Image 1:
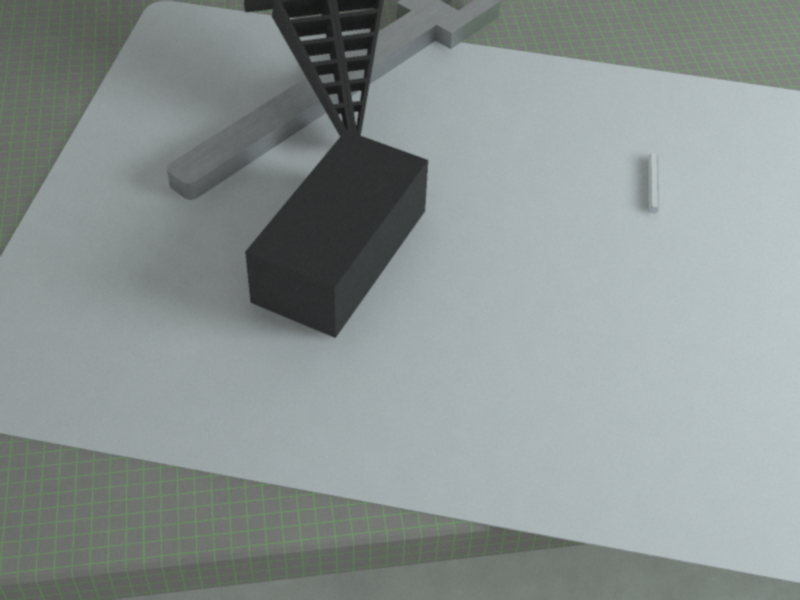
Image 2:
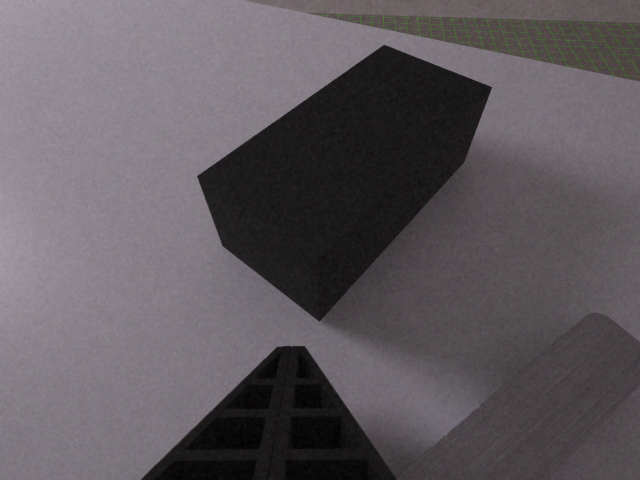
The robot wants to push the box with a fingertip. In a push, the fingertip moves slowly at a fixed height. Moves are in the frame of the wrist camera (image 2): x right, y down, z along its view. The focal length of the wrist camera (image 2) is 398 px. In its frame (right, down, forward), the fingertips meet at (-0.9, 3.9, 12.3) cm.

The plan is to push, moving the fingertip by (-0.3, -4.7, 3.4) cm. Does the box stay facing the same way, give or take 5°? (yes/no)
no
